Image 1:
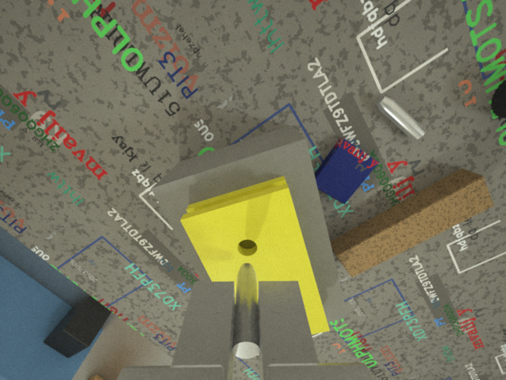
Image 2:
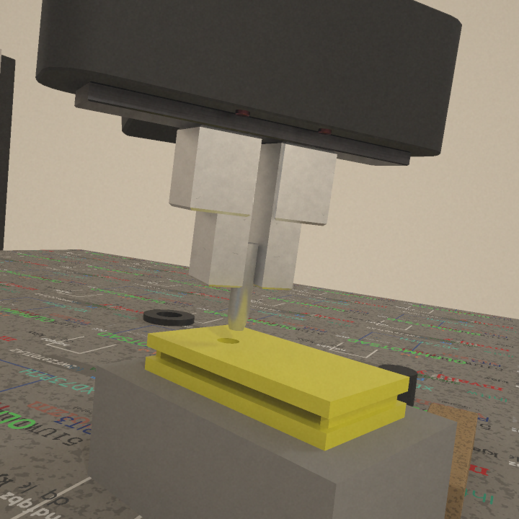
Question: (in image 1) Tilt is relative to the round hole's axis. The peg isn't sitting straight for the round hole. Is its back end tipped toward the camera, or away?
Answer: Away

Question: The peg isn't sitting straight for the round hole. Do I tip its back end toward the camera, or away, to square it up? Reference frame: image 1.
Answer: Toward

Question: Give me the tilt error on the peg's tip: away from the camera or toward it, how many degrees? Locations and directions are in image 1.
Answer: Toward the camera, 2.1°

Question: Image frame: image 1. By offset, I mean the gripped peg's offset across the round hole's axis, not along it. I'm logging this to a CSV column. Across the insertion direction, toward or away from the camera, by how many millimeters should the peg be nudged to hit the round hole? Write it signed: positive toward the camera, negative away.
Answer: 6.1

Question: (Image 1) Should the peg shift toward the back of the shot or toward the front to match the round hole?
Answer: Toward the front
